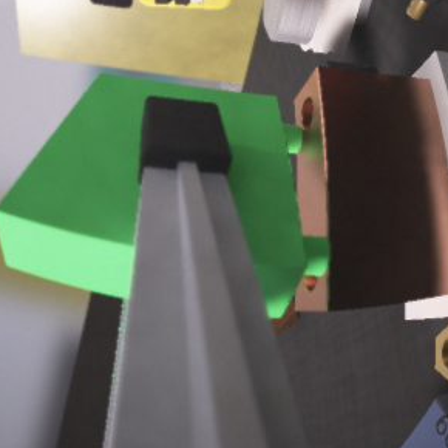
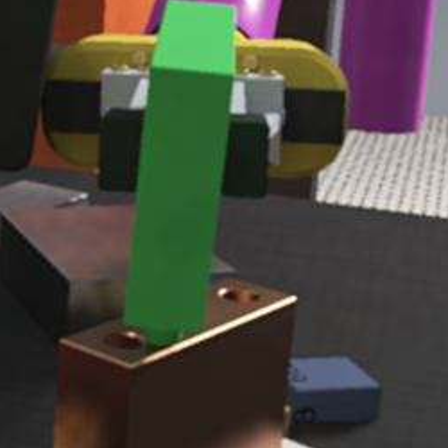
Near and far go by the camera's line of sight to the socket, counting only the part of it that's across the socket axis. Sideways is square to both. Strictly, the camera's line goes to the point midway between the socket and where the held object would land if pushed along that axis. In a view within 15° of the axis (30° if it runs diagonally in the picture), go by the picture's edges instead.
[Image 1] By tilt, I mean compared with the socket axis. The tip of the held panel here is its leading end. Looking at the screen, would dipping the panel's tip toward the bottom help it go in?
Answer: No
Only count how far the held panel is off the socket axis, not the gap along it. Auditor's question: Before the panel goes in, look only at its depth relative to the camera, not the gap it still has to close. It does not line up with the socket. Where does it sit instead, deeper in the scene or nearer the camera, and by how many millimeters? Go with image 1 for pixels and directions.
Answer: Nearer the camera, 7.1 mm
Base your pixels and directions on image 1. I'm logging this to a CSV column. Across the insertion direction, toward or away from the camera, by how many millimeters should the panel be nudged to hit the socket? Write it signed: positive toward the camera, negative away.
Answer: -7.1
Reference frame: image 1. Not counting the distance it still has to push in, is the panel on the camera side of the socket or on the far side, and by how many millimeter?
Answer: On the camera side, 7.1 mm.
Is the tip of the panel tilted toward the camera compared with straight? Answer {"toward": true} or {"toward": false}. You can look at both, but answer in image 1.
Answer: {"toward": true}
